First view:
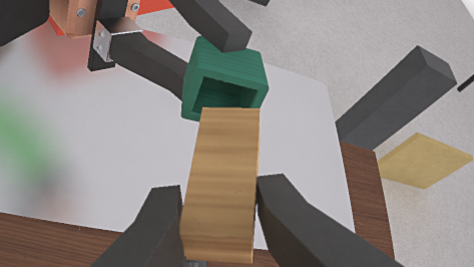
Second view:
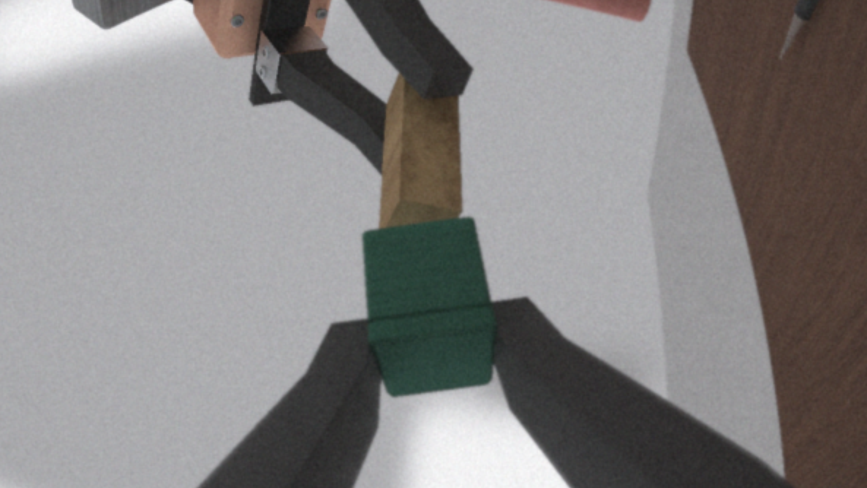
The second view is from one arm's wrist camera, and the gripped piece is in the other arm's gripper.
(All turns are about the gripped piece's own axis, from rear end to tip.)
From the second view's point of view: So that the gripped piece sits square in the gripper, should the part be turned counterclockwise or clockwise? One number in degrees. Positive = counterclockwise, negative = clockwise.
1
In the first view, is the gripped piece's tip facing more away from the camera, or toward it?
Away
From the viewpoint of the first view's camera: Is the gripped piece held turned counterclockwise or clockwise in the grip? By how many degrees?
Counterclockwise, 1 degree
